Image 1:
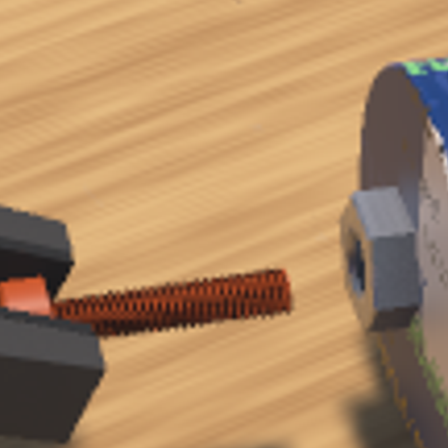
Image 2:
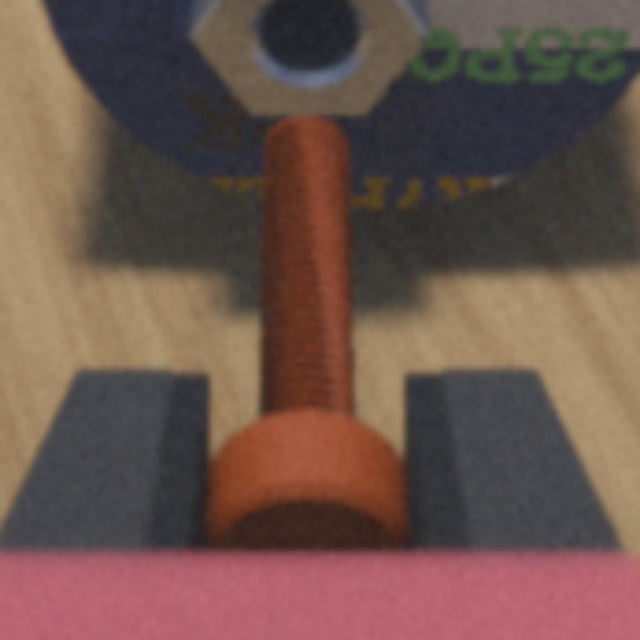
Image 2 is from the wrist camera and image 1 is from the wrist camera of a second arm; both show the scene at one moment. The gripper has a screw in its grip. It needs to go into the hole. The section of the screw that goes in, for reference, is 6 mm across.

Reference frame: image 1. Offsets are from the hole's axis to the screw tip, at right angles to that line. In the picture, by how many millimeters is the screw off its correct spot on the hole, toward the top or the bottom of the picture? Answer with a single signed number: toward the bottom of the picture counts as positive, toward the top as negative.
+2 mm
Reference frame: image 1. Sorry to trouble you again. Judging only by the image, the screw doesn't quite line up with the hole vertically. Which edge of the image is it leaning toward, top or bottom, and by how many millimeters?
Bottom, 2 mm
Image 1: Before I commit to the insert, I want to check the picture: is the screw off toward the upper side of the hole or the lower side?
It's off toward the lower side in the picture.
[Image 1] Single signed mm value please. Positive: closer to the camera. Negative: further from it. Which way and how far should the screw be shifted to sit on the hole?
2
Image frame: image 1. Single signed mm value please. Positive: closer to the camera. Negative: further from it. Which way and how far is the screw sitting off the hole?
-2
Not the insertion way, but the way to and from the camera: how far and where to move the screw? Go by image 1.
2 mm closer to the camera
